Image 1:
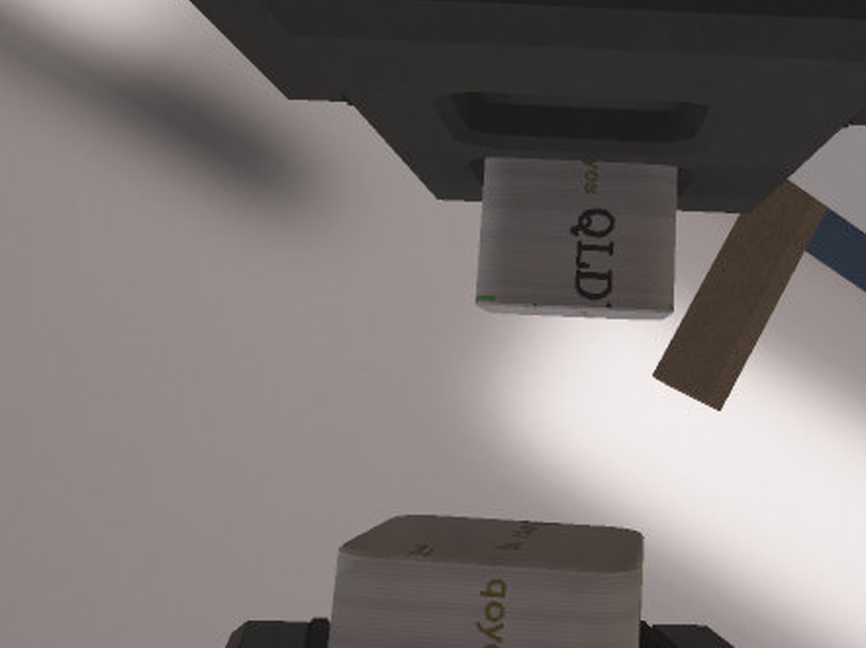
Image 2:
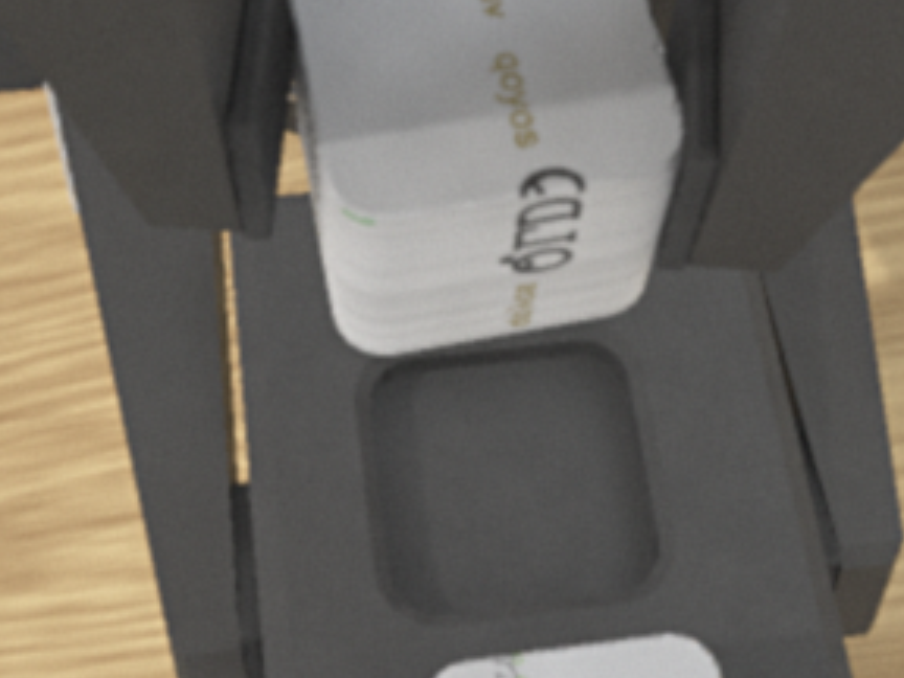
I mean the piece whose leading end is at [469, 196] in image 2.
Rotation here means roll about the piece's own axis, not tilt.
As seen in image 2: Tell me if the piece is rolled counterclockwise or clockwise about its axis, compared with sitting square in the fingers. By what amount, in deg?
16° counterclockwise
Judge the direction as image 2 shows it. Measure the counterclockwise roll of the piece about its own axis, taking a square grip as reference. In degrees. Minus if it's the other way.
16
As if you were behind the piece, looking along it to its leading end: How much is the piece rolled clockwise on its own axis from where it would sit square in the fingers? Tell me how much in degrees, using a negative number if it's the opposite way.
-16
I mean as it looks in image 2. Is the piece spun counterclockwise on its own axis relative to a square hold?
yes
